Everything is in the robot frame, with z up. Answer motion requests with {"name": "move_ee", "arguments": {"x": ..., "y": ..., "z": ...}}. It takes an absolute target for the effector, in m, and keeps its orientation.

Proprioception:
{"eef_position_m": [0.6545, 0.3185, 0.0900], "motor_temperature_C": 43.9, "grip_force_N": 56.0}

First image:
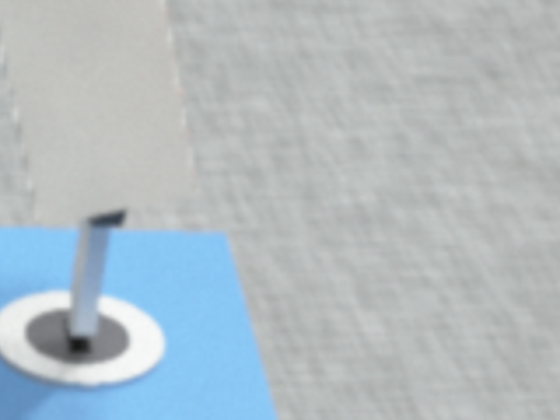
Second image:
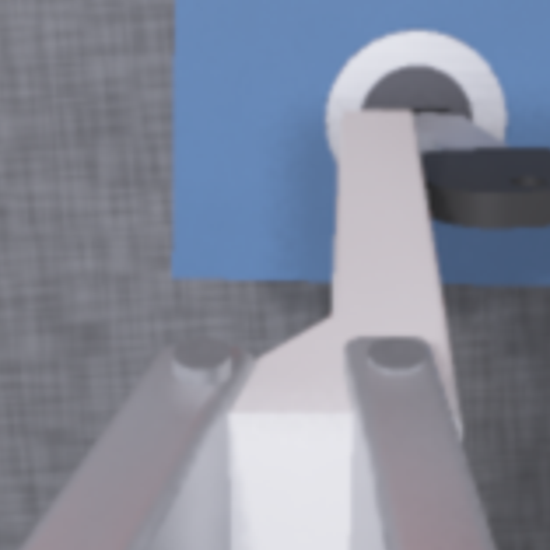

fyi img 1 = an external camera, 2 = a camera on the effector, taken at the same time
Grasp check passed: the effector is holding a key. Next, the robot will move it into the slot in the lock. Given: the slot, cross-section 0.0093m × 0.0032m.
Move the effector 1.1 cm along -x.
{"name": "move_ee", "arguments": {"x": 0.6435, "y": 0.3185, "z": 0.0900}}

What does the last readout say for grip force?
56.0 N
